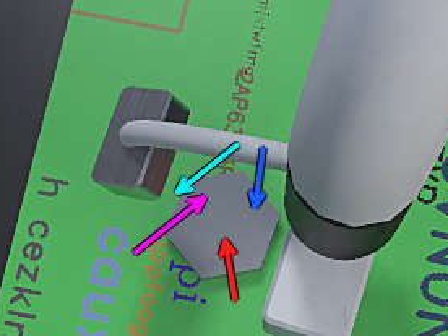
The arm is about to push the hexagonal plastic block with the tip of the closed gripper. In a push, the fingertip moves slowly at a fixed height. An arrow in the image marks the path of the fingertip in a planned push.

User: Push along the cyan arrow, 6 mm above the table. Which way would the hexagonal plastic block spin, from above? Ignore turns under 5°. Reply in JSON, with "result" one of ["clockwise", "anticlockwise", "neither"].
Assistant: {"result": "anticlockwise"}

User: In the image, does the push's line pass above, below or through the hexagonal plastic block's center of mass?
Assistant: Above it

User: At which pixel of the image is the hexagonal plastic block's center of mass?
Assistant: (222, 225)

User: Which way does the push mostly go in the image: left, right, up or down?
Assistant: left

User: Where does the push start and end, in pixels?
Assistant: From (237, 145) to (178, 191)
